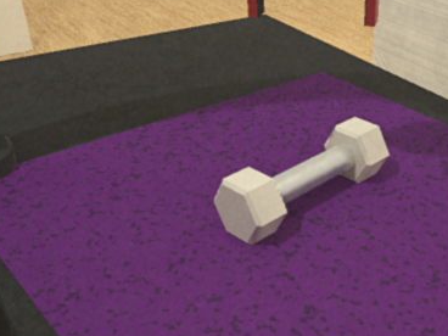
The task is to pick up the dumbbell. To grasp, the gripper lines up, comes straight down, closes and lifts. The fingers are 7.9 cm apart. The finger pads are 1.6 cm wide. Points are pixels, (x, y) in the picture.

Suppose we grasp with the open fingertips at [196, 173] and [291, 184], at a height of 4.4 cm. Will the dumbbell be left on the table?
Yes
